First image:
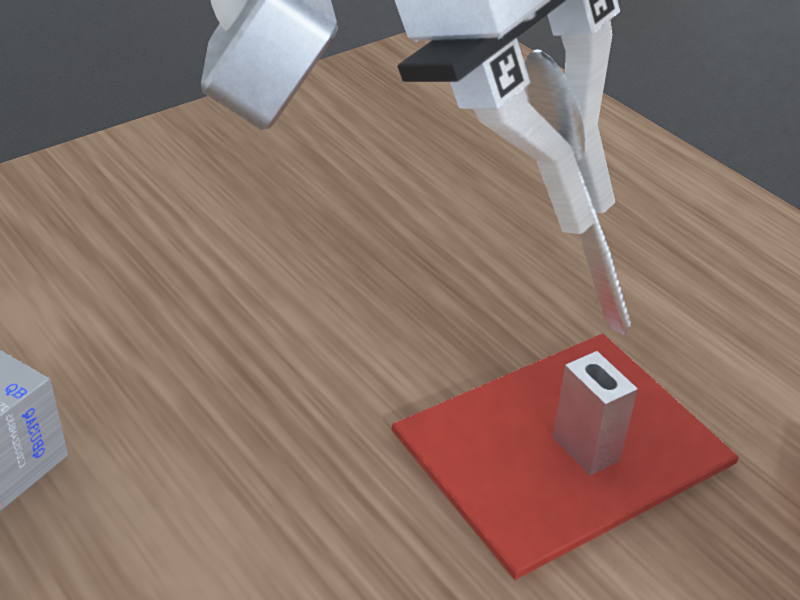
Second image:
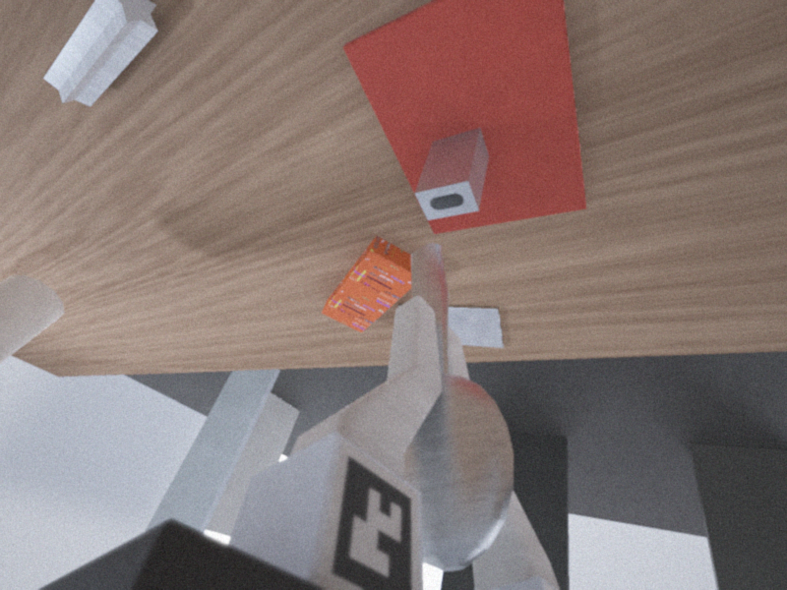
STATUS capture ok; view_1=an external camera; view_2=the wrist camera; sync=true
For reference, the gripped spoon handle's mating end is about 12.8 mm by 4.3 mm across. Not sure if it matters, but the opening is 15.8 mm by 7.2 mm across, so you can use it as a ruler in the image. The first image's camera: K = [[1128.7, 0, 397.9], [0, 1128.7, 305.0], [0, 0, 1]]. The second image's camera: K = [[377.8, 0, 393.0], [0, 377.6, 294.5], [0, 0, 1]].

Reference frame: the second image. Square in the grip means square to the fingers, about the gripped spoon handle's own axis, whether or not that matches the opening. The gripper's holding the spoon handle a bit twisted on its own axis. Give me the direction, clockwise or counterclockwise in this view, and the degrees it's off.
Clockwise, 15.1°
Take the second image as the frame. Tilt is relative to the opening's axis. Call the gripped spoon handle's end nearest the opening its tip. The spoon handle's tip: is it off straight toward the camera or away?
Away, by 21.7°.
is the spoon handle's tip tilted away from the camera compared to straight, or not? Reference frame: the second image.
yes
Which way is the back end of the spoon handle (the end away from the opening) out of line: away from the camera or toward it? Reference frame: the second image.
Toward it
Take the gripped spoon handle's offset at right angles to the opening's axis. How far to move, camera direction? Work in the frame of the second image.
2.5 mm toward the camera.
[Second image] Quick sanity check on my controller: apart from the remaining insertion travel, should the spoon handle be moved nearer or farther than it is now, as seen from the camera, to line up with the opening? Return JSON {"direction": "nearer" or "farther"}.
{"direction": "nearer"}
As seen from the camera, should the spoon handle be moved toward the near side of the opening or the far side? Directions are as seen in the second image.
near
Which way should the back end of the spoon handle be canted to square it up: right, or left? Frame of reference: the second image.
It should be canted left.
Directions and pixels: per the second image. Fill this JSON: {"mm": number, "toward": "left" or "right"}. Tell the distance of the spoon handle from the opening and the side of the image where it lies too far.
{"mm": 3.4, "toward": "left"}
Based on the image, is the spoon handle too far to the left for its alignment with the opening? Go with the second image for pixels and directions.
Yes
